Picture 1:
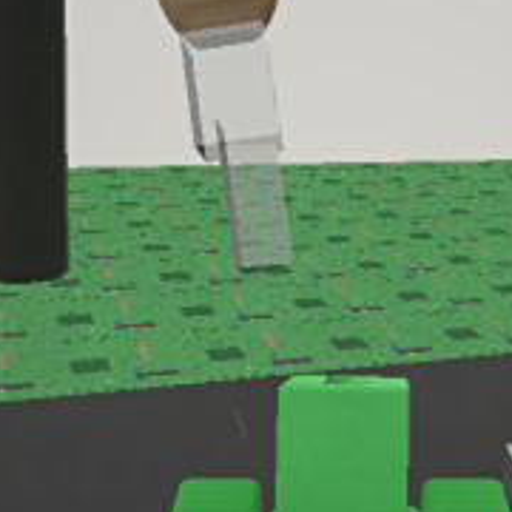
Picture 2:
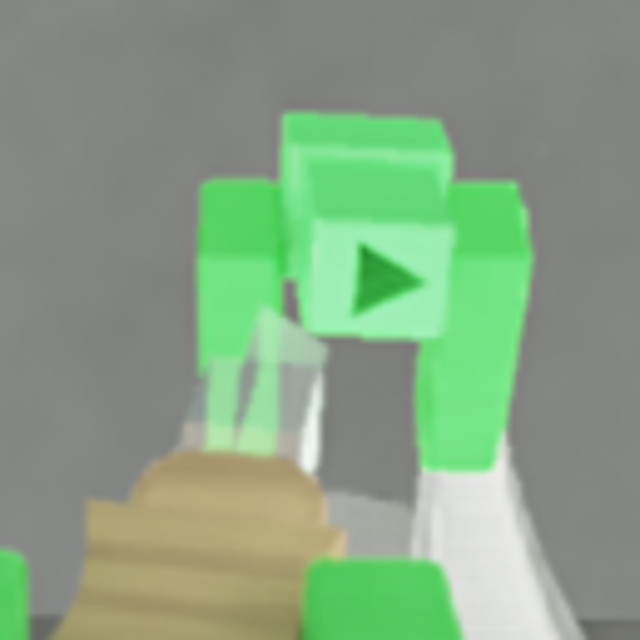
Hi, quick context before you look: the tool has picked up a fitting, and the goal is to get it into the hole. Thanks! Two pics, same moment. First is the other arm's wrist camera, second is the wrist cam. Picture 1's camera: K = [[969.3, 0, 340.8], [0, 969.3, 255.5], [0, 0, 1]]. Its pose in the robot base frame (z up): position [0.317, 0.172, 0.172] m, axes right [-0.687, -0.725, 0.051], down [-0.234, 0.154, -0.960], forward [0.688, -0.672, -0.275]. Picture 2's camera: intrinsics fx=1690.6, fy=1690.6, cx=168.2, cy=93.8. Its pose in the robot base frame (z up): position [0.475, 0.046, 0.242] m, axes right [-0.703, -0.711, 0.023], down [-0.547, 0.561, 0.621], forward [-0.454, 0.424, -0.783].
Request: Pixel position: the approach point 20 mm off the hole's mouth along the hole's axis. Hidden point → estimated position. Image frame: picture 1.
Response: (351, 186)
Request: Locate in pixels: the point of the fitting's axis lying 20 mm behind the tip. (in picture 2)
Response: (251, 444)
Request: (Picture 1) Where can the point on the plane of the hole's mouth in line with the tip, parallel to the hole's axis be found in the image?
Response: (254, 378)
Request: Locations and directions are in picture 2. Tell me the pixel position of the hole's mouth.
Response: (380, 281)
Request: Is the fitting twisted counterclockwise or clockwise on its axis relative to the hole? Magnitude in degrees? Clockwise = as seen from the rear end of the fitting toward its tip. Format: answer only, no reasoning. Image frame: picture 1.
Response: 2.0° counterclockwise
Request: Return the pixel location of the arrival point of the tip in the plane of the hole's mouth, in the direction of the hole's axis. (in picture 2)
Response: (276, 281)
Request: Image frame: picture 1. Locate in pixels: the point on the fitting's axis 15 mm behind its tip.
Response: (238, 128)
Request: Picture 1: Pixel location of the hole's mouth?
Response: (346, 380)
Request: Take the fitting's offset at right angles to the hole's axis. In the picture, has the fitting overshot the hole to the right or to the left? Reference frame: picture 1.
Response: It has overshot to the left.
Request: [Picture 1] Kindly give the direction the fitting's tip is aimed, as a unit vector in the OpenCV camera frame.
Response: [0.15, 0.98, -0.14]
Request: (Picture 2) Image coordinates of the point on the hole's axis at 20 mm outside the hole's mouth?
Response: (406, 392)
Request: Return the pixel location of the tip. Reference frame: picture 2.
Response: (283, 340)
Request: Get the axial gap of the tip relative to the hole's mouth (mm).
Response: 11
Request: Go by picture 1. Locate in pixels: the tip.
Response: (257, 268)
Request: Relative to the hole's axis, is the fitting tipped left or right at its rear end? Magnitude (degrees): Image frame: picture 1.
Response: 9.6° left
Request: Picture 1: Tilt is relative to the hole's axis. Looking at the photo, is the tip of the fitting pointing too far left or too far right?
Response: It's pointing too far right.
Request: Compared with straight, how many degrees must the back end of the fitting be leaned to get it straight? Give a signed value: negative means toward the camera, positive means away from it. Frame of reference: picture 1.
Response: -6.1°
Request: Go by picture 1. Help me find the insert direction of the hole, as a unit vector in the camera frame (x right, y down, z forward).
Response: [-0.02, 1.00, -0.04]
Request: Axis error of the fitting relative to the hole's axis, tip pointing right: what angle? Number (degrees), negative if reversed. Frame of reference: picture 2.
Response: 8.6
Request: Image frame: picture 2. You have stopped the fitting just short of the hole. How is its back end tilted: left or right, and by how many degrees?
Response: Left, 8.6°
